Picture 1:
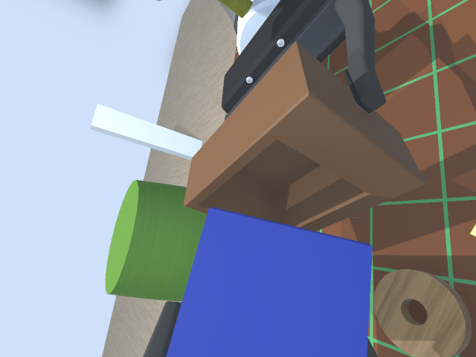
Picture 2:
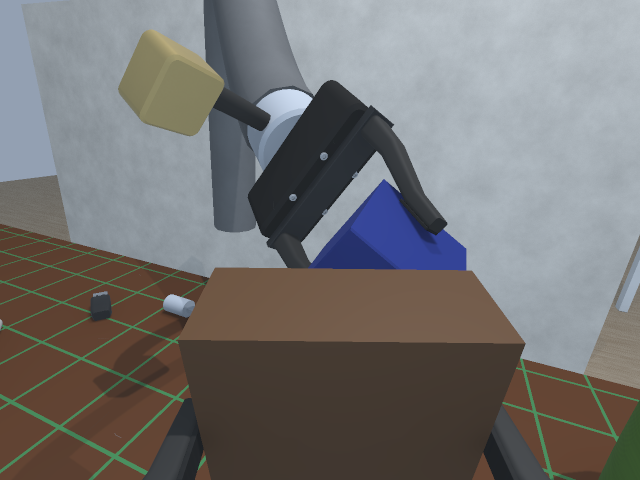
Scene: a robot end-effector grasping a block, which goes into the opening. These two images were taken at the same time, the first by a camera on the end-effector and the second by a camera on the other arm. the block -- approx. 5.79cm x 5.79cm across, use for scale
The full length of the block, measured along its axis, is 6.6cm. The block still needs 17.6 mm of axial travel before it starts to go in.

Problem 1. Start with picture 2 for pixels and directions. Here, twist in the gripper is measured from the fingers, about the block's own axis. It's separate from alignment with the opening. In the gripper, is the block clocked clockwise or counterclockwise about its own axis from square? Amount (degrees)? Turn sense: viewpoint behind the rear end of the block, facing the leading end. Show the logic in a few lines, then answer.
Across its leading end, its midline runs from [311, 273] to [412, 358]
Square in the fingers, that would run from [311, 273] to [413, 358]
So it's rolled about 0°
Answer: 0 degrees
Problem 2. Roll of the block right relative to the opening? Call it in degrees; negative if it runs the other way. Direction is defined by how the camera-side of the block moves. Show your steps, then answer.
Across its leading end, its midline runs from [311, 273] to [412, 358]
Matched to the opening, that would run from [301, 300] to [430, 333]
So it's rolled about 34° right
Answer: 34
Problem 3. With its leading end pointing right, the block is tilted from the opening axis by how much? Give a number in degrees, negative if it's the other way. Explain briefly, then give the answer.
Leading end at [362, 316]
50 mm back along its center line: [384, 259]
If it were straight, that would be at [352, 256]
The difference has a component of 31.7 px right
At about 1.83 px/mm, that's 31.7 / 1.83 = 17.3 mm
Its rear end leans asin(17.3 / 50) = 20° that way, so its leading end points left
Answer: -20
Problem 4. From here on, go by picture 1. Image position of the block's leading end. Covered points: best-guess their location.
[277, 235]
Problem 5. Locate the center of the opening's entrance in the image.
[279, 200]
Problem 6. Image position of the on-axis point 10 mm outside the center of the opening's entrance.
[281, 218]
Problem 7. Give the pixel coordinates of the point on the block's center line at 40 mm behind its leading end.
[259, 333]
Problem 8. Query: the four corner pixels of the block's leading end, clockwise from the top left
[211, 206], [369, 243], [320, 254], [222, 230]
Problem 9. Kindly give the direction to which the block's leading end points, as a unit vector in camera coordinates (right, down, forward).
[0.23, -0.91, 0.34]
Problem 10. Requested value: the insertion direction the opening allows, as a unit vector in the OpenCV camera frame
[0.02, -0.80, 0.60]
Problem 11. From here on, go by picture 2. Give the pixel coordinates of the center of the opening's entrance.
[357, 346]
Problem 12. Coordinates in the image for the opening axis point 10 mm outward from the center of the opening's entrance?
[355, 328]
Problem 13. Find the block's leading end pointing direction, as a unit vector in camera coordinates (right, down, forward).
[-0.35, 0.43, -0.83]
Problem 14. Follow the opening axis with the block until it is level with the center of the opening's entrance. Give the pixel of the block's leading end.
[367, 346]
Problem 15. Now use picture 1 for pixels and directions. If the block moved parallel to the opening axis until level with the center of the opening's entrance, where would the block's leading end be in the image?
[274, 203]
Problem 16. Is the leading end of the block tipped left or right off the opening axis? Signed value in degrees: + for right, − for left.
15
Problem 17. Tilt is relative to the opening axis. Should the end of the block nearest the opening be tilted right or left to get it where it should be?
left
